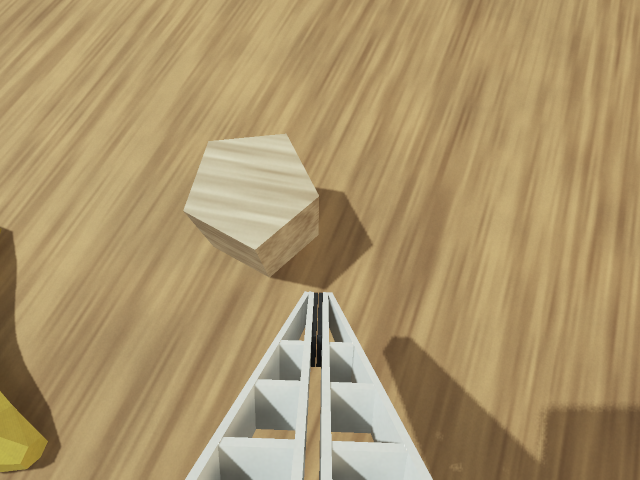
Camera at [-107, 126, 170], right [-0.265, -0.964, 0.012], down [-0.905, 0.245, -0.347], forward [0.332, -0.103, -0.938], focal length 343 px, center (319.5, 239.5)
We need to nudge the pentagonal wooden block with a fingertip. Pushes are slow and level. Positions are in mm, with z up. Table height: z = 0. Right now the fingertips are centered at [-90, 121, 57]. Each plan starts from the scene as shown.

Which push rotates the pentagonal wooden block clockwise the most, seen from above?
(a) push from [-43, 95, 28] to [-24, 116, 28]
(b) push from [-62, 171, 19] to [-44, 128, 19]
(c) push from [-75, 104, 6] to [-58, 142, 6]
(c)

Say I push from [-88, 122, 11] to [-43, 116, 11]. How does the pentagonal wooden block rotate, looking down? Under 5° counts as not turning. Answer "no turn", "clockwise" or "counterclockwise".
counterclockwise

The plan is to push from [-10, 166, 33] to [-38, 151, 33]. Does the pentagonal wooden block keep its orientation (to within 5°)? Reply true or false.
false
